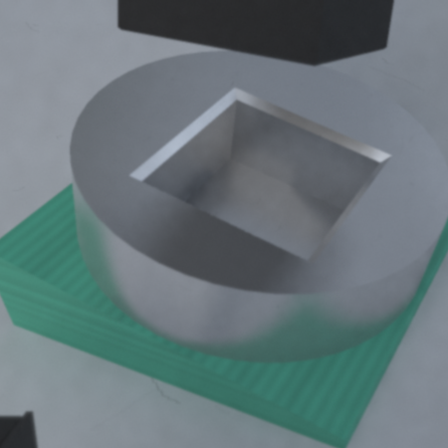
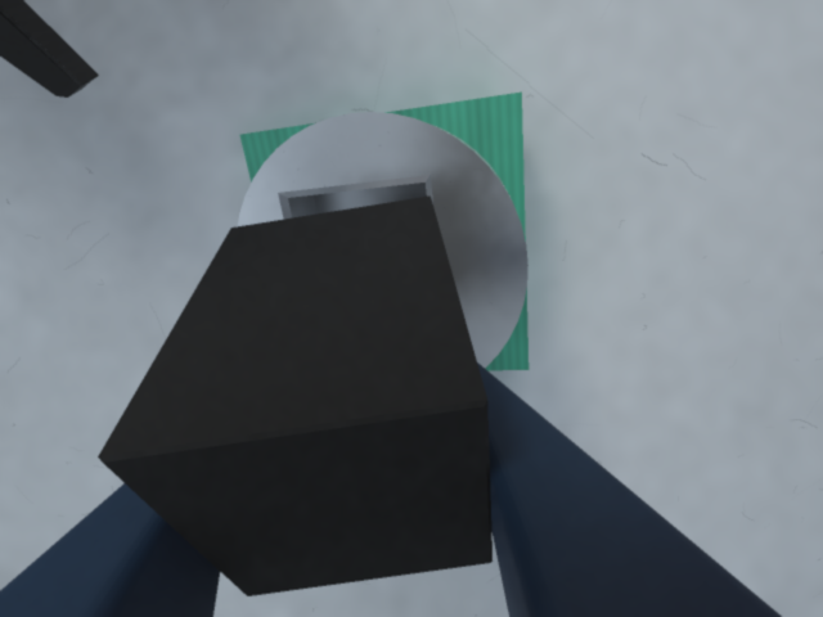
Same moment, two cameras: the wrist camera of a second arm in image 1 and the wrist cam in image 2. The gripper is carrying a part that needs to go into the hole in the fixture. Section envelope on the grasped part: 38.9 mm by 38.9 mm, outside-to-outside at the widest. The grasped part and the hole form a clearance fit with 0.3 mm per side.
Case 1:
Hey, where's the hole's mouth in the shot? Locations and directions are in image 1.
(269, 164)
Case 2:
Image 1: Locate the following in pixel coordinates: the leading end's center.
(262, 40)
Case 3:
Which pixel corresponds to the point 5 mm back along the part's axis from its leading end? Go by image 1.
(264, 13)
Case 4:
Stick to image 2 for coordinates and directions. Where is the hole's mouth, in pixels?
(363, 262)
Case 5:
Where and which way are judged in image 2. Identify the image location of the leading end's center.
(352, 291)
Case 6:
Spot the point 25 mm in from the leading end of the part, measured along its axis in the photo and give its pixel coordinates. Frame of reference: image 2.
(347, 374)
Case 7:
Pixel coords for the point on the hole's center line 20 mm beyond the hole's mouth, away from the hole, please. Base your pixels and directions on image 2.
(341, 282)
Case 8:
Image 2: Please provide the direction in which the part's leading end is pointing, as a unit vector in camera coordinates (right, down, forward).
[-0.08, -0.61, 0.79]
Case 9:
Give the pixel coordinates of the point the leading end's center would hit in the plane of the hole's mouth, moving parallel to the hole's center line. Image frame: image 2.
(382, 260)
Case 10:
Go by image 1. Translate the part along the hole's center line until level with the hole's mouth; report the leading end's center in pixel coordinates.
(247, 155)
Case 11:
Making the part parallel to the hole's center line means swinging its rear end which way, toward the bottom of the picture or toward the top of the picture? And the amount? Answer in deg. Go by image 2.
17° up
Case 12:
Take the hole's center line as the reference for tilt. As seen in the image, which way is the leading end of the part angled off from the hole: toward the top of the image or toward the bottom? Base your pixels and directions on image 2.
top
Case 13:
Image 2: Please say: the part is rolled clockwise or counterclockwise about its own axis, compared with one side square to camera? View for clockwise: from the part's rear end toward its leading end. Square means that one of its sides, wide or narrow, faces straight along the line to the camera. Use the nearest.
counterclockwise
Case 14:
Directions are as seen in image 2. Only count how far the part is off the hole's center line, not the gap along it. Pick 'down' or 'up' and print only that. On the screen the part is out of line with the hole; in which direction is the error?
up
